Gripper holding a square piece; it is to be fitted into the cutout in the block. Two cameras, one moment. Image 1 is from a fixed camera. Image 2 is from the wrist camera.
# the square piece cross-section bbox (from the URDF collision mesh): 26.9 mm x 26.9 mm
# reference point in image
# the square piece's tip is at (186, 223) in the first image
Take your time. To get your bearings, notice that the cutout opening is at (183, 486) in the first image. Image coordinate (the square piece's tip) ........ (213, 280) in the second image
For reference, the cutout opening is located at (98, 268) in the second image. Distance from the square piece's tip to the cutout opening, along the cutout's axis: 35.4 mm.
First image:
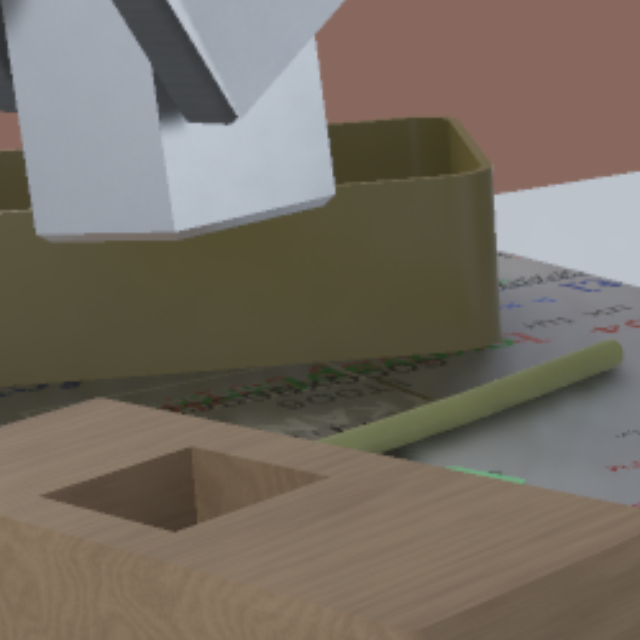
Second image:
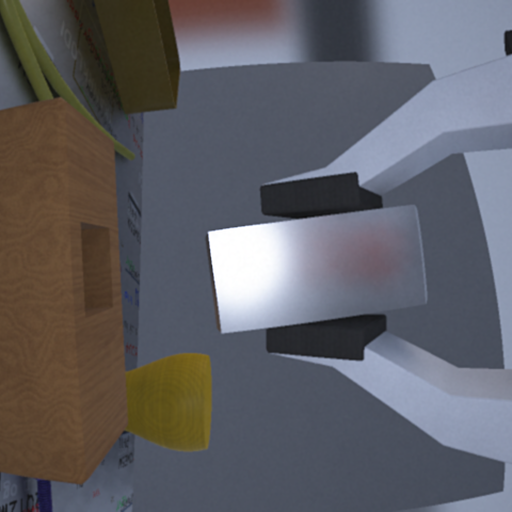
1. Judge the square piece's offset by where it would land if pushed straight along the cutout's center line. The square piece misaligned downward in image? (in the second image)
Yes
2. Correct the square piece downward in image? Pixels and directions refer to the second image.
No
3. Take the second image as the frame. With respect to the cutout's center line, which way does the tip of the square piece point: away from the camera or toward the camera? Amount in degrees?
0°
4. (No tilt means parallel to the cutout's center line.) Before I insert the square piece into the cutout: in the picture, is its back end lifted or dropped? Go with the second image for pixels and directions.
Lifted
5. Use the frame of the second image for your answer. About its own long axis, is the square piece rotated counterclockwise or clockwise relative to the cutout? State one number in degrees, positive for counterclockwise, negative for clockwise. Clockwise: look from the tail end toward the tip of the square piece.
0
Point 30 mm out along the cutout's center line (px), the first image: (163, 262)
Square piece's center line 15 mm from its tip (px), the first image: (169, 105)
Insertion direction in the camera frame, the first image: [0.09, 0.97, 0.21]
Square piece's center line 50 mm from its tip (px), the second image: (376, 258)
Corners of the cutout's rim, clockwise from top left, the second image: (80, 221), (109, 227), (113, 307), (85, 318)
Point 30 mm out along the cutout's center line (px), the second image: (194, 264)
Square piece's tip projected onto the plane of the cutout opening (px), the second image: (99, 285)
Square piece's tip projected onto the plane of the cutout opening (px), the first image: (209, 492)
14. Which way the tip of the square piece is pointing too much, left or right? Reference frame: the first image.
It points too much to the right.
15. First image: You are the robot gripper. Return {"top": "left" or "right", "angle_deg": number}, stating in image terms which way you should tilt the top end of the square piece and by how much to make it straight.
{"top": "right", "angle_deg": 3}
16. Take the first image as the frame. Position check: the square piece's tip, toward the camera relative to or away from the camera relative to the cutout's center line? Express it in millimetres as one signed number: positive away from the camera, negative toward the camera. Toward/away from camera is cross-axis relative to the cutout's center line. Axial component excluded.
-3.9
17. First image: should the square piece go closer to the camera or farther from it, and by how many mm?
farther from the camera, 3.9 mm
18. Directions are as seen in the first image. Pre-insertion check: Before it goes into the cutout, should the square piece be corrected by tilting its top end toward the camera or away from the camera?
Its top end should be tilted 4° toward the camera.
